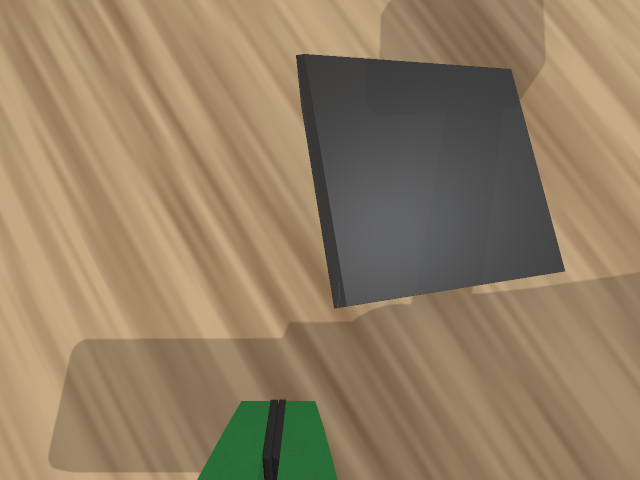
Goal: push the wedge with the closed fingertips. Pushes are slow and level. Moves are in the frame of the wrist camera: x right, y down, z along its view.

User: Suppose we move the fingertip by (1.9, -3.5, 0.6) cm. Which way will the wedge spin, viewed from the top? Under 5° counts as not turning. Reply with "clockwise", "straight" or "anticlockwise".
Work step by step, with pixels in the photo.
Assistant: The push goes from (280, 424) to (357, 272).
In the photo, it goes mostly up.
The center of mass is at (402, 180).
The push's line passes through the center of mass.
Pushing up, through the center of mass, slides it with almost no turn.
Answer: straight

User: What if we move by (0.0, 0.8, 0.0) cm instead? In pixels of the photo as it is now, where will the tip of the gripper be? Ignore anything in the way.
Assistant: (280, 460)

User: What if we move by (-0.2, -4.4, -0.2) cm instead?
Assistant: (269, 234)

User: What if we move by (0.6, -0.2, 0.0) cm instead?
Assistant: (304, 414)
